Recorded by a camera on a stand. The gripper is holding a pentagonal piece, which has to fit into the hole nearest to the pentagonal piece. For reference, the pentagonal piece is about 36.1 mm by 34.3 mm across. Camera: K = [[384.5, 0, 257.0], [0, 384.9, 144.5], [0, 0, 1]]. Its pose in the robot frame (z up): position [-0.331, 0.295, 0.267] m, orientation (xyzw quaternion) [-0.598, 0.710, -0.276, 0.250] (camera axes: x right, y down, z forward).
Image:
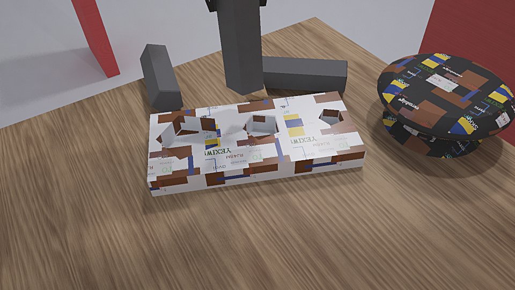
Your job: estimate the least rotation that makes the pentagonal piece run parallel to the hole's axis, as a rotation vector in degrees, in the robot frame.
[1, -5, 0]

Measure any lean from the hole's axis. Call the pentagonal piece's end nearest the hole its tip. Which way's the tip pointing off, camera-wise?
Toward the camera.

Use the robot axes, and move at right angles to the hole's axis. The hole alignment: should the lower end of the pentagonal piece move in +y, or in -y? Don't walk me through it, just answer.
-y

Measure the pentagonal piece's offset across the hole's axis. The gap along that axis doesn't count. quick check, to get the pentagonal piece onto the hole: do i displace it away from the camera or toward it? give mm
toward the camera, 17.2 mm

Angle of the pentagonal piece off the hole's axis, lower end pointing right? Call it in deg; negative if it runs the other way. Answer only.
2

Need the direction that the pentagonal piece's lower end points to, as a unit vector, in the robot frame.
[-0.08, -0.02, -1.00]

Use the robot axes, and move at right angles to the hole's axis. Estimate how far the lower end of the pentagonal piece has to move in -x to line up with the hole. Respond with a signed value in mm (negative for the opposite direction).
18.7

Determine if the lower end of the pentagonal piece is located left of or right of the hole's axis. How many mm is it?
13.2 mm left

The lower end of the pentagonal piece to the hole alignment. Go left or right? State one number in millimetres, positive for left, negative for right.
-13.2
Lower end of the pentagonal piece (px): (246,85)
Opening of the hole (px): (261,125)
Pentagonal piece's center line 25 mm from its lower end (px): (244,62)
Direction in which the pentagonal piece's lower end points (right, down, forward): [0.06, 0.74, 0.67]
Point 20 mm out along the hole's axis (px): (261,110)
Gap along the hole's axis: 37.3 mm
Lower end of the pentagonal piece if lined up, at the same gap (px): (260,96)
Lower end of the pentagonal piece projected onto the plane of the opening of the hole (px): (248,114)
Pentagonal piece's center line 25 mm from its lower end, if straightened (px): (245,63)
